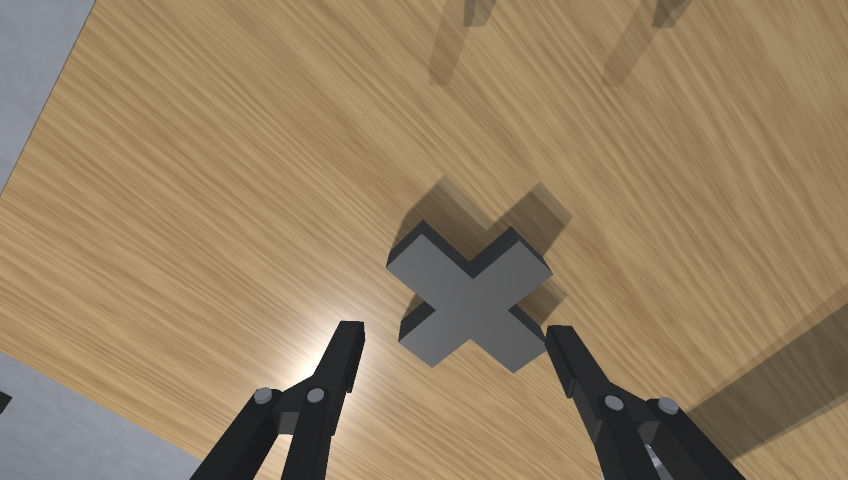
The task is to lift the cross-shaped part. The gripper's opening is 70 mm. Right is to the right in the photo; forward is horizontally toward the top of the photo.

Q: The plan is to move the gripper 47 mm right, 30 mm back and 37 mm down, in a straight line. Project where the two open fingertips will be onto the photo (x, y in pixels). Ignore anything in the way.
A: [472, 332] and [609, 335]

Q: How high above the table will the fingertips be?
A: 50 mm

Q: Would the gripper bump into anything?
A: No

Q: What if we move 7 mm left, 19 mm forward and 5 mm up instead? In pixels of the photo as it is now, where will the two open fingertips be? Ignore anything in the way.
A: [340, 295] and [538, 299]

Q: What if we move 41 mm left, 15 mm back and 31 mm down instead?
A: [295, 312] and [438, 315]

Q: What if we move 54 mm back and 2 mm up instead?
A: [372, 431] and [529, 435]

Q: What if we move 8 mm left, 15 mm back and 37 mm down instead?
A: [364, 307] and [504, 309]

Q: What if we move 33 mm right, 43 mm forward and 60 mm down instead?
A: [447, 184] and [590, 186]

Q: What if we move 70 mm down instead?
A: [386, 251] and [509, 253]

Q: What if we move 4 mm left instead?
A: [355, 330] and [536, 334]

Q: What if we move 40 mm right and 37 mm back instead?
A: [462, 401] and [626, 405]
